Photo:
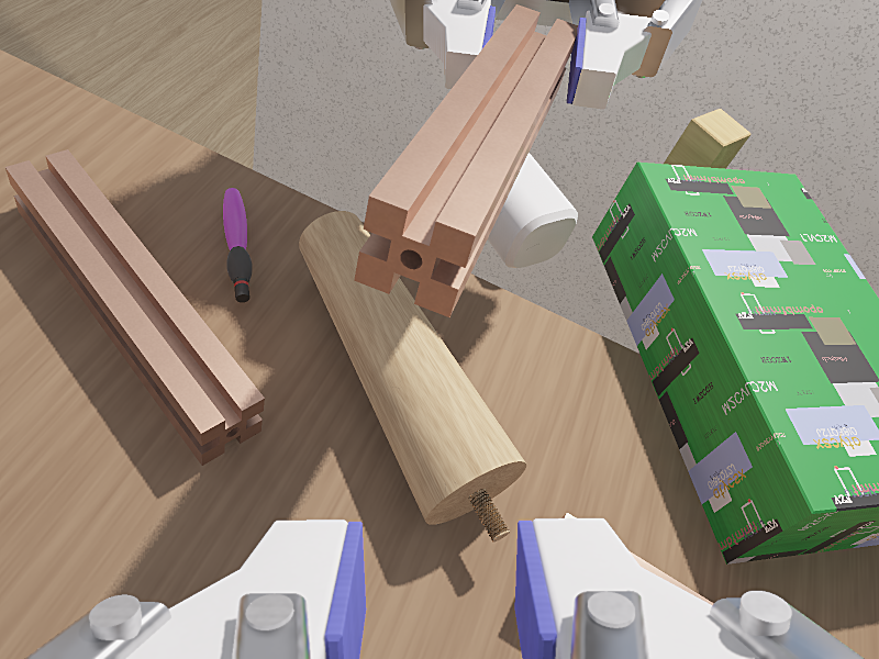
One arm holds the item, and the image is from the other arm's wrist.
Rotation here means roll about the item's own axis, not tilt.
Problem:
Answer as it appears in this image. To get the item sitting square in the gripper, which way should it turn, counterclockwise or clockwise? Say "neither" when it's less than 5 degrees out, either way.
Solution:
Counterclockwise

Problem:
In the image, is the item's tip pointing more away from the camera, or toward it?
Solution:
Toward

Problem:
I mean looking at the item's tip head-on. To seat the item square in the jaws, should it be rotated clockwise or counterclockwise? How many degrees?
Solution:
8 degrees counterclockwise

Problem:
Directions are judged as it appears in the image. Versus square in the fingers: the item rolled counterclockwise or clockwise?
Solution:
Clockwise

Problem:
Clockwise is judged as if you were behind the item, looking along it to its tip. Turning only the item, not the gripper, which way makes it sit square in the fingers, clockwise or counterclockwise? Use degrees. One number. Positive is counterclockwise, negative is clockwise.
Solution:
-8
